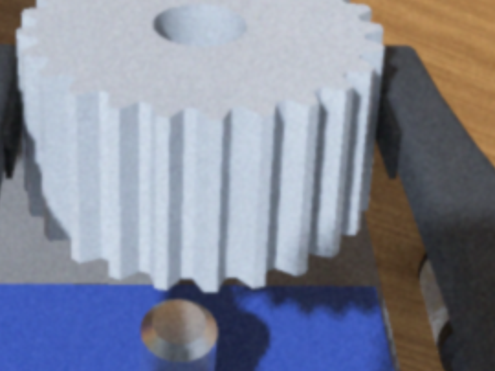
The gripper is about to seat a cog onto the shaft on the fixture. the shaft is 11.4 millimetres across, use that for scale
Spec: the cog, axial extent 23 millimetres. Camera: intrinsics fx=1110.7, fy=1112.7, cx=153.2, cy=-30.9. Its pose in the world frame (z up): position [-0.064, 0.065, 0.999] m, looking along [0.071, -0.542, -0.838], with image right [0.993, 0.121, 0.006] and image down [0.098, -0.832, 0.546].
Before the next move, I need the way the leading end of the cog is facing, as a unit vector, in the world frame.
[0.11, -0.98, 0.16]
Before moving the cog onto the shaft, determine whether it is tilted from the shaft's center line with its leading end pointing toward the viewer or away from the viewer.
toward
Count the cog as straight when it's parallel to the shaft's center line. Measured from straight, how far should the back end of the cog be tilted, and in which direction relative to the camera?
9°, toward the camera
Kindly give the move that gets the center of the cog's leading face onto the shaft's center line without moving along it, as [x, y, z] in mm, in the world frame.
[-1.4, -0.1, 0.0]
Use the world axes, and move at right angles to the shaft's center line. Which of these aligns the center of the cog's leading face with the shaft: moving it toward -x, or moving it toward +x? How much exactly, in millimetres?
-x, 1.4 mm
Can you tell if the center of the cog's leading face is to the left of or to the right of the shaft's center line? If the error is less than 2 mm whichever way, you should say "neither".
neither
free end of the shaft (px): (179, 322)
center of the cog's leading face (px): (195, 178)
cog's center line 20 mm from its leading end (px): (199, 44)
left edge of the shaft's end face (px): (152, 320)
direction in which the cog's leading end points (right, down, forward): [-0.01, 0.92, 0.40]
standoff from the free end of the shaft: 28.6 mm
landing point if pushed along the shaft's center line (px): (188, 322)
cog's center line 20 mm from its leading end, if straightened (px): (202, 58)
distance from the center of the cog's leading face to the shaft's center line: 1.4 mm
